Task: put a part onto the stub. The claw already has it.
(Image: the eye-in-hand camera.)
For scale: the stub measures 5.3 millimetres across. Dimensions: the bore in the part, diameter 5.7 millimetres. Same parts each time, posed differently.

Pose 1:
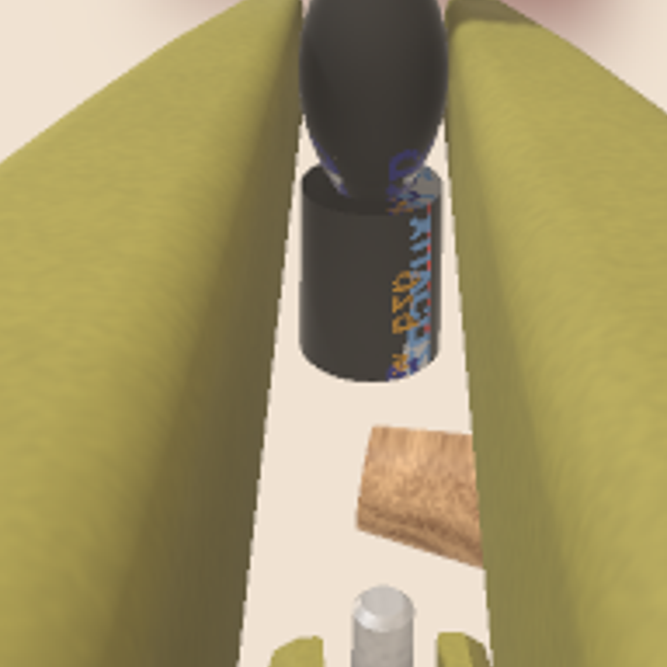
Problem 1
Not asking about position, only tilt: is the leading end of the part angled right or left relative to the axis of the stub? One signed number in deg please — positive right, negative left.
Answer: 0
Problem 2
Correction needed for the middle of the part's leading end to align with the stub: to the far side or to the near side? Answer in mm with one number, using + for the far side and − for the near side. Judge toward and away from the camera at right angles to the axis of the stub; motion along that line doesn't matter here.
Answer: 0
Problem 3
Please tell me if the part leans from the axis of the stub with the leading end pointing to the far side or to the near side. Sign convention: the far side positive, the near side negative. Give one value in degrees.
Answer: 0
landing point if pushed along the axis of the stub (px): (366, 597)

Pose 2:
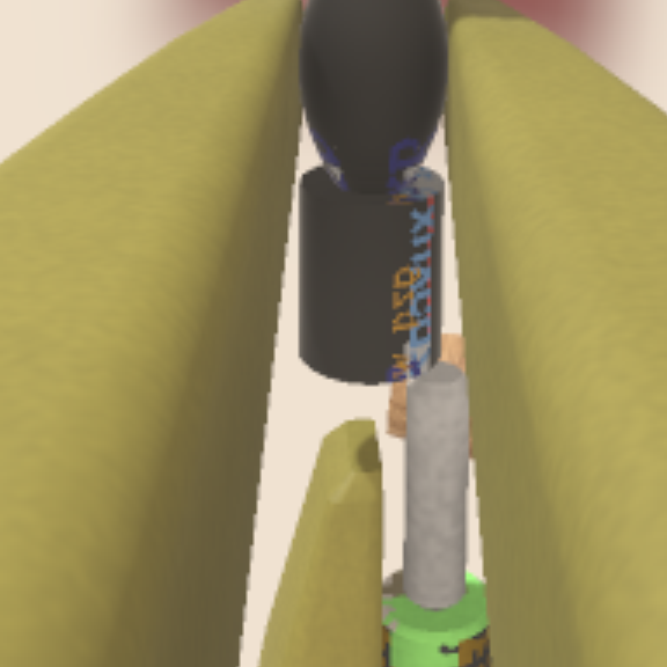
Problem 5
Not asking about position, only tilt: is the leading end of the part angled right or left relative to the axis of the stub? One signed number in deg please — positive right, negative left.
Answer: 0
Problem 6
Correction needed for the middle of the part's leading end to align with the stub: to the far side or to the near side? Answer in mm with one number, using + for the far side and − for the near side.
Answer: 3
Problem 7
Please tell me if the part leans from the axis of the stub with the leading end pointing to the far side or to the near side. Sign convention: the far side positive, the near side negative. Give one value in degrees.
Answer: -3
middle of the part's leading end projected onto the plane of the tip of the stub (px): (369, 386)

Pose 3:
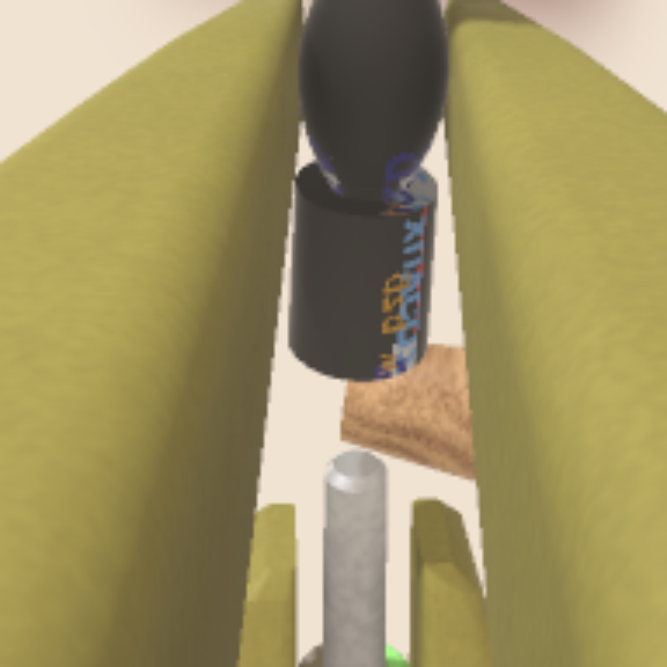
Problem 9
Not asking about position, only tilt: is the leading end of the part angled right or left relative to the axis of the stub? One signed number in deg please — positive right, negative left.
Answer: -2
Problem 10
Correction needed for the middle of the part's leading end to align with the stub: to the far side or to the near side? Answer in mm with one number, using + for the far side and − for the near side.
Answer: -2
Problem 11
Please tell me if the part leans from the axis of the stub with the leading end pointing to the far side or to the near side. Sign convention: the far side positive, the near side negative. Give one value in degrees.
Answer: 0
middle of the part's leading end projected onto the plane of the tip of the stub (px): (356, 452)

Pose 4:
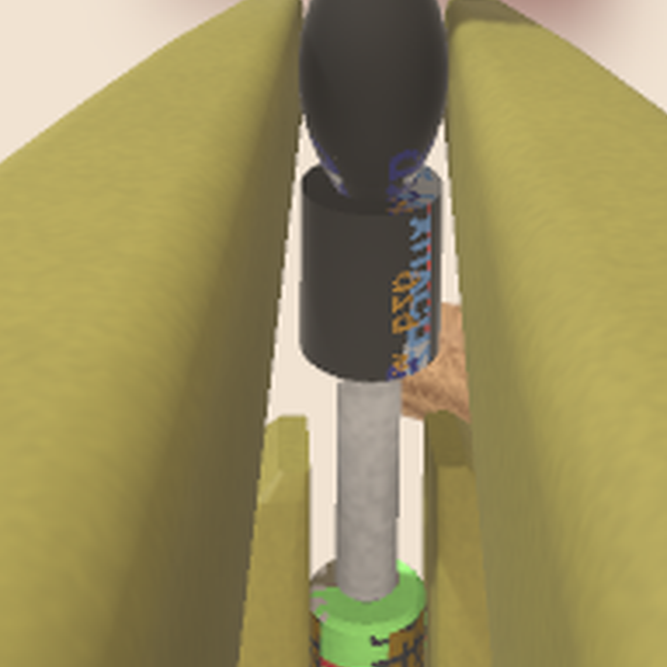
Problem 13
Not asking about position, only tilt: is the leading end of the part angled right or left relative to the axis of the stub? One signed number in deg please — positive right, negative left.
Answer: 0
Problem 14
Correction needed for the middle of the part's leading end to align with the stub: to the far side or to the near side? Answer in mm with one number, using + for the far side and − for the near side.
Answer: 0
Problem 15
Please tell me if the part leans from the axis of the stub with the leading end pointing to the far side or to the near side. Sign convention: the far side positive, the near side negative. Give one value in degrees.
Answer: 0
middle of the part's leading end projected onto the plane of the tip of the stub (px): (369, 371)

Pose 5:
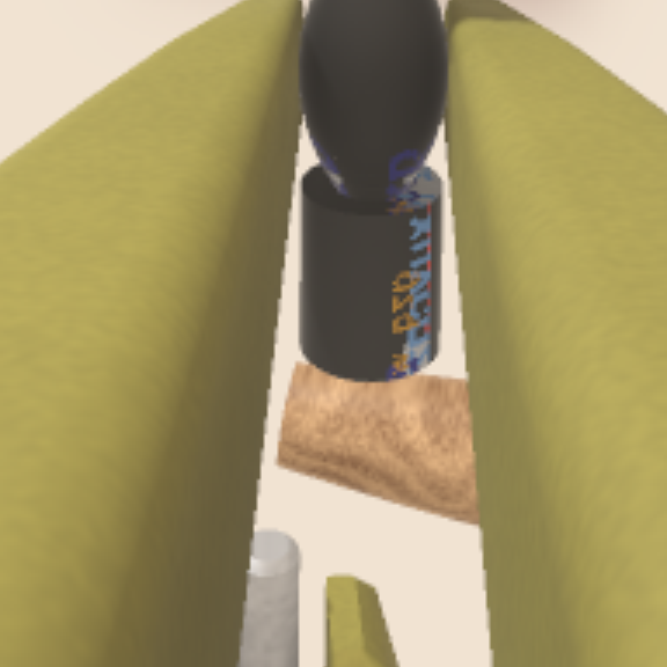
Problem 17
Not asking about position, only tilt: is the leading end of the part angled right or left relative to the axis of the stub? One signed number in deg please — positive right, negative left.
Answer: 1
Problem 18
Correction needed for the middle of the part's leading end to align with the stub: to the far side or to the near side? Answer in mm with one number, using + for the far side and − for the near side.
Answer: -5
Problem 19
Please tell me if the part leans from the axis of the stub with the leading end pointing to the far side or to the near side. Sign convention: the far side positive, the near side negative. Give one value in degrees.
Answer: -2
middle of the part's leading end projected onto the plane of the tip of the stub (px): (365, 507)
